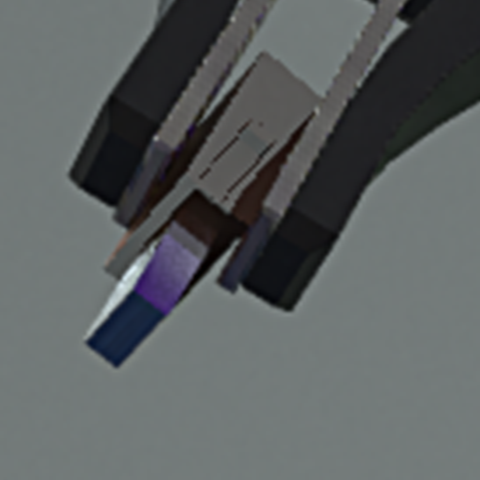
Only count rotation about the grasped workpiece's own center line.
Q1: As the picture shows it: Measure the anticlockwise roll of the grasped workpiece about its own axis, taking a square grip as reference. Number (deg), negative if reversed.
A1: -9
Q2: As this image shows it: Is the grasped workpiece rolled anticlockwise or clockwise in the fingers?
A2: Clockwise
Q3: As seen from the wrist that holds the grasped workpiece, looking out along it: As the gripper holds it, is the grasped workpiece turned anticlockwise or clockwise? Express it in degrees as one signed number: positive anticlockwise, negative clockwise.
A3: 9
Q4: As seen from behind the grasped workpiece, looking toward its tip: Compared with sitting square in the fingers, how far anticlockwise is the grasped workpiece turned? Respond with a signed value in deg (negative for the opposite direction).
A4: 9
